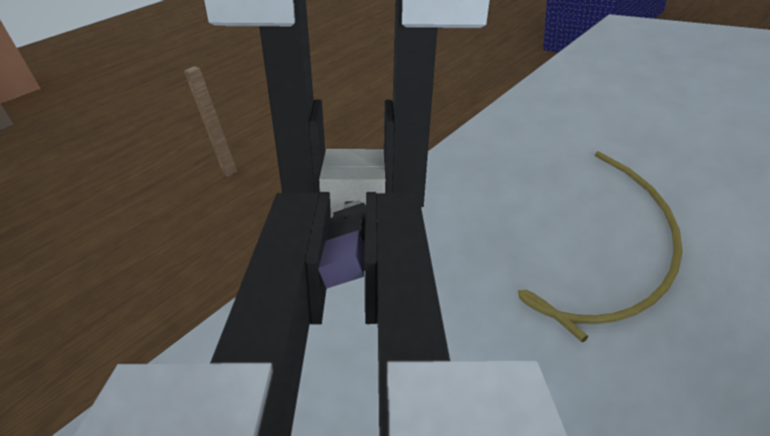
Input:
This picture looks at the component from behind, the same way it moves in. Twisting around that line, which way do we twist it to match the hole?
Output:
Clockwise.
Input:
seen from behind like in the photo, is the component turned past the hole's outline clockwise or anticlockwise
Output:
anticlockwise
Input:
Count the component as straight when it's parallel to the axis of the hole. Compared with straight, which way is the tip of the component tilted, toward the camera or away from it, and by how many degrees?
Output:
Away from the camera, 10.4°
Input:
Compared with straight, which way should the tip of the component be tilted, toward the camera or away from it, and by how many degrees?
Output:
Toward the camera, 10.4°
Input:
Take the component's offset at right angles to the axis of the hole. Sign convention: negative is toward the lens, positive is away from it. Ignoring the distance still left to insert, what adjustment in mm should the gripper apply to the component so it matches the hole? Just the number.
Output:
4.0
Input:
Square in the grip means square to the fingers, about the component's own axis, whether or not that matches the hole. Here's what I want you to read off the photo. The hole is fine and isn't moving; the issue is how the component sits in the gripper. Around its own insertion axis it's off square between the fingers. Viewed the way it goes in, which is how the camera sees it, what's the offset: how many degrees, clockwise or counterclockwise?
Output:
19.0 degrees counterclockwise
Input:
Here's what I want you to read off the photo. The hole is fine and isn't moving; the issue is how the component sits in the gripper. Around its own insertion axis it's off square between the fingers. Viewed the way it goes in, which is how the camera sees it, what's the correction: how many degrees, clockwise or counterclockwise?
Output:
19.0 degrees clockwise
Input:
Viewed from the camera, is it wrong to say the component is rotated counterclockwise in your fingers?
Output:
No
